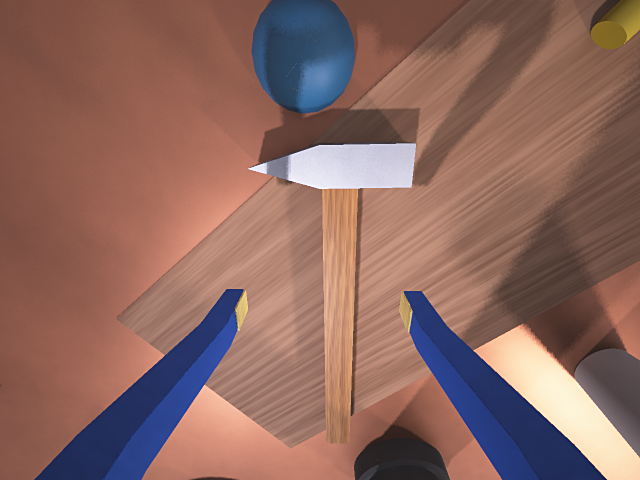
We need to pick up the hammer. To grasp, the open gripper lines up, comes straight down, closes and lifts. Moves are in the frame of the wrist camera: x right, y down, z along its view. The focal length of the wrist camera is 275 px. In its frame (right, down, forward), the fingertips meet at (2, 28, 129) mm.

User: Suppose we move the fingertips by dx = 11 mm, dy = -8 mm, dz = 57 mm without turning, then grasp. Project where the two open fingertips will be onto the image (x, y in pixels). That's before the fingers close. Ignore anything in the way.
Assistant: (285, 270) and (391, 271)

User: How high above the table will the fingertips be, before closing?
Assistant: 7 mm

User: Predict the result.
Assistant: It's held firmly, and lifts cleanly.
